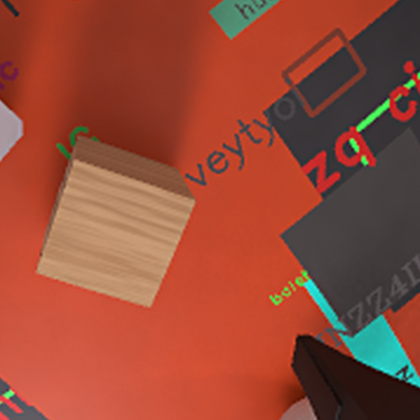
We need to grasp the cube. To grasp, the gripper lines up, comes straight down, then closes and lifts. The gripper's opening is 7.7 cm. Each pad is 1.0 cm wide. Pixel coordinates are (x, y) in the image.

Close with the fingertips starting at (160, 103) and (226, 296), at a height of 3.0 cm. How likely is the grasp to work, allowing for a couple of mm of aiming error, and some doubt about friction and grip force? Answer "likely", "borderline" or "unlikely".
unlikely
